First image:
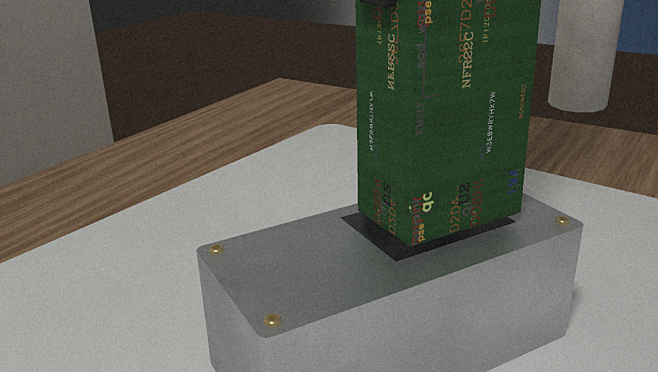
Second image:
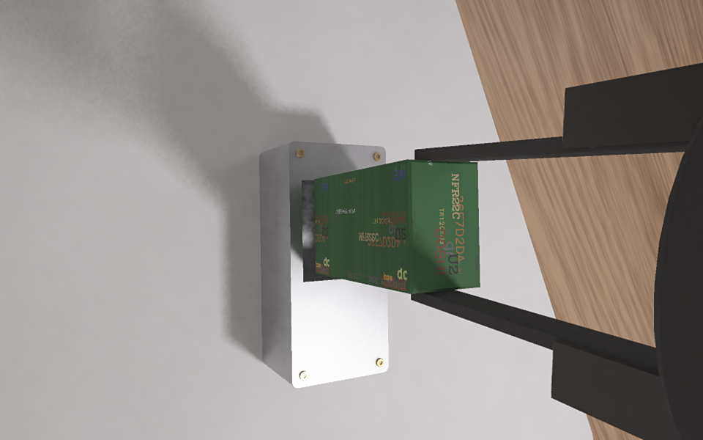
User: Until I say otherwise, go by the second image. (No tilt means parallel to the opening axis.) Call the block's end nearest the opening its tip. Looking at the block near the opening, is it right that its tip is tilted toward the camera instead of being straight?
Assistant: No
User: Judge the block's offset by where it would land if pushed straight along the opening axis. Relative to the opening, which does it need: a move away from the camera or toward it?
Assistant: toward
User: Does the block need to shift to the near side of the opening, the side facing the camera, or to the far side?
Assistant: near
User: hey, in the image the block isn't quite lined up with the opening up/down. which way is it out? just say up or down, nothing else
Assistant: up
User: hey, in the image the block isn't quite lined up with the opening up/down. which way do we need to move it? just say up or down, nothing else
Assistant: down
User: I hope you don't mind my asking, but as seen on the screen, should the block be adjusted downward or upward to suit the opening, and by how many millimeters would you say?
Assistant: Downward, 2.4 mm
